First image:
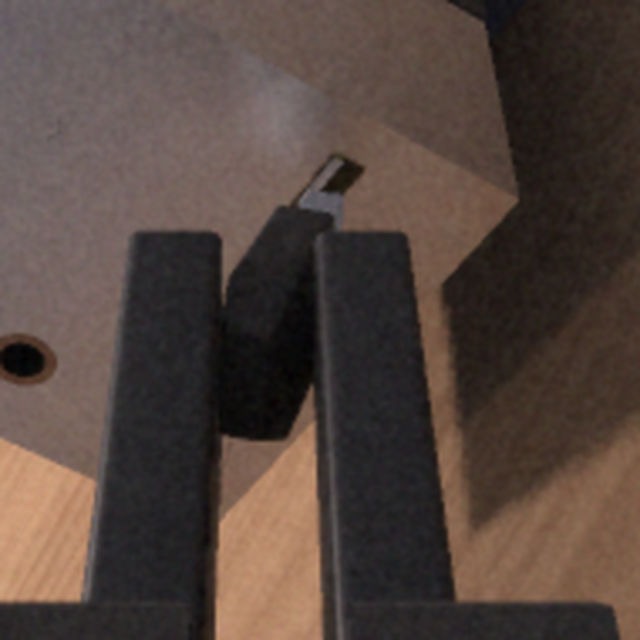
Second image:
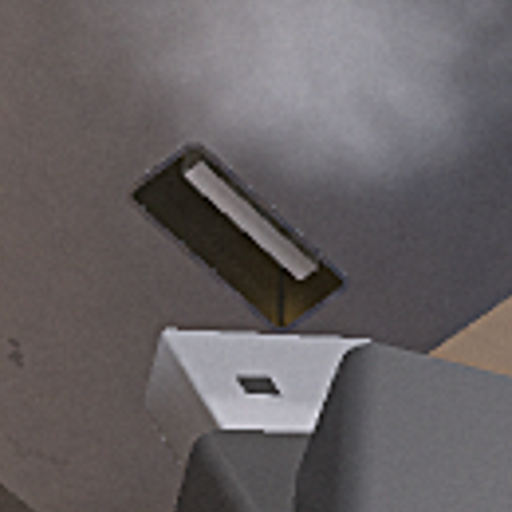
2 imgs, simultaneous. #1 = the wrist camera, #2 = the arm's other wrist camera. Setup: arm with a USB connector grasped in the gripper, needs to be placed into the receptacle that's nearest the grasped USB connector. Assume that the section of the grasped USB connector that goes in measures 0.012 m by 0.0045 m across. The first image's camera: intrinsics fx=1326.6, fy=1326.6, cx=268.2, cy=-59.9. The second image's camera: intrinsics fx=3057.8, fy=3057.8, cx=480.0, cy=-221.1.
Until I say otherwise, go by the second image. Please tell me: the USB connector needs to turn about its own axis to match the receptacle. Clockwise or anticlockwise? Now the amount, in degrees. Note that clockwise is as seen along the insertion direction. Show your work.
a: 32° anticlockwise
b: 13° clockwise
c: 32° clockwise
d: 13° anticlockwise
Across its tip, its midline runs from (150, 365) to (362, 374)
Matched to the receptacle, that would run from (182, 311) to (331, 427)
So it's rolled about 32° anticlockwise
Answer: c
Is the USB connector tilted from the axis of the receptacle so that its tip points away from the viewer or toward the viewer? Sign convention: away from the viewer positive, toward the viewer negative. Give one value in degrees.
8
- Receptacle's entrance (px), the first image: (323, 191)
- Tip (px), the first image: (324, 238)
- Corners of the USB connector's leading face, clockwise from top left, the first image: (308, 189), (344, 194), (339, 286), (303, 281)
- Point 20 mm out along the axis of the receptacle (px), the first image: (323, 301)
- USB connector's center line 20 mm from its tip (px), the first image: (285, 308)
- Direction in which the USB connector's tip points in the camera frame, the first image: [0.25, -0.17, 0.95]
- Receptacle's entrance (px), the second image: (238, 239)
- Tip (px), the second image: (258, 370)
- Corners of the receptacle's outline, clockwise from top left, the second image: (128, 194), (195, 145), (346, 283), (280, 330)
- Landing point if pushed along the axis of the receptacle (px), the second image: (263, 245)
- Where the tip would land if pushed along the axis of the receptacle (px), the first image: (324, 182)
